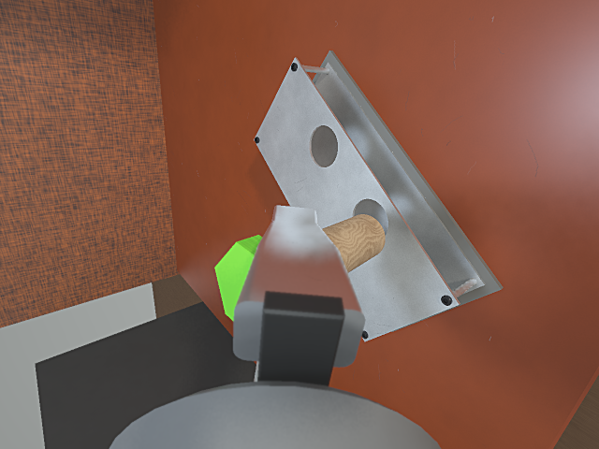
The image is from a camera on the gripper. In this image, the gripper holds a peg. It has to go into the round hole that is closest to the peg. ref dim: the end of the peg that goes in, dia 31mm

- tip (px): (364, 236)
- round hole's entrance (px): (369, 221)
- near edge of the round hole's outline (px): (386, 214)
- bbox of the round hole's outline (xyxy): [352, 198, 388, 242]
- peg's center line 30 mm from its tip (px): (341, 247)
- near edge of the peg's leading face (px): (383, 229)
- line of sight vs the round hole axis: 40°
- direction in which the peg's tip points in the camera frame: [0.64, -0.22, 0.74]
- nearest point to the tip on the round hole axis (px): (348, 227)
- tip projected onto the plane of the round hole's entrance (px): (385, 228)
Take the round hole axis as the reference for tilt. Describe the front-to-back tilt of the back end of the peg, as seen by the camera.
Leaning toward the camera
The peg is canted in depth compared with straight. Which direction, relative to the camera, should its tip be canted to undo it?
Toward the camera
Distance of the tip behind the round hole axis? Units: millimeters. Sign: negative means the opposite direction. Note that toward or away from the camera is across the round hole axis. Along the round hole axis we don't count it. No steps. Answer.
-11.7
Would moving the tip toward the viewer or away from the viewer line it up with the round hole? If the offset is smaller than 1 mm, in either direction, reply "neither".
away
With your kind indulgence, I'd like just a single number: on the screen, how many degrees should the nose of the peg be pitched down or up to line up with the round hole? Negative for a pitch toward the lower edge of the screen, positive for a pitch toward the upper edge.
-4°
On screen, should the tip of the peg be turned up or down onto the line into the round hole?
down
